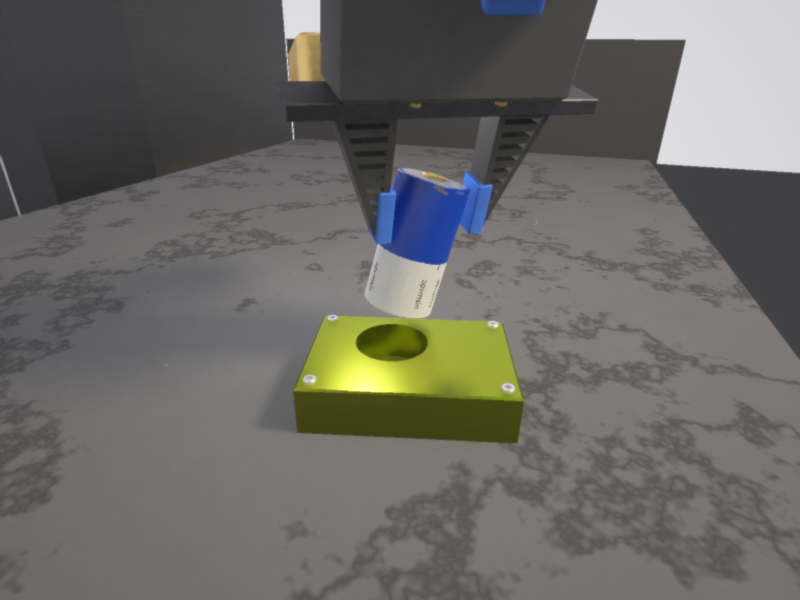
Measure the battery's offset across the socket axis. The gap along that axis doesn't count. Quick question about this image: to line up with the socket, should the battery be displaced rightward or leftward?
It should be displaced leftward.

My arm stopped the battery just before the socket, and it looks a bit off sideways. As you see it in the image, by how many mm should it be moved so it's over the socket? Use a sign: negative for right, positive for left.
+2.5 mm

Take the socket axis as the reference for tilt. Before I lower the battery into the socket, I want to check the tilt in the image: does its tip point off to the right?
No

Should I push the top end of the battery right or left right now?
Left

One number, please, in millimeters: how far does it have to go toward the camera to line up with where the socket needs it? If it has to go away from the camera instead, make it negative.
+17.6 mm

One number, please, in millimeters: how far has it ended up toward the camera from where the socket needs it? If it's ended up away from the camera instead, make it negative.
-17.6 mm

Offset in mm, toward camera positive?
-17.6 mm

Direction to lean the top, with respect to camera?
Toward the camera.
